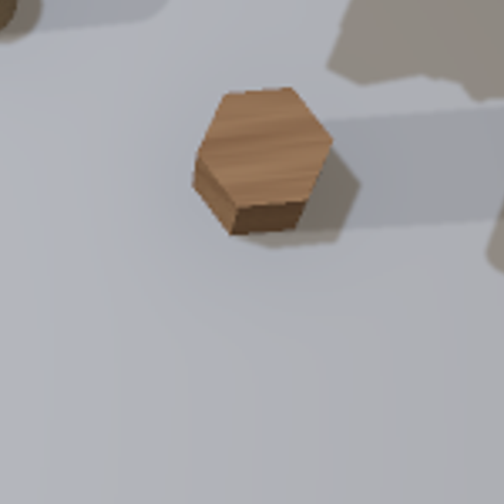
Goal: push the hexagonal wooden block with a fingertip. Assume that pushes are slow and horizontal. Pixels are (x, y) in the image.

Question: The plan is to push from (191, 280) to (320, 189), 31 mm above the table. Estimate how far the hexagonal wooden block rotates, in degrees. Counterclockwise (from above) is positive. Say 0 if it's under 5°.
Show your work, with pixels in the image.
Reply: In the image, it goes mostly right.
The center of mass is at (260, 163). Projected to the push's height, it's at (264, 150).
The push's line passes below the center of mass.
Pushing right, below the center of mass, turns it counterclockwise.
Answer: 51
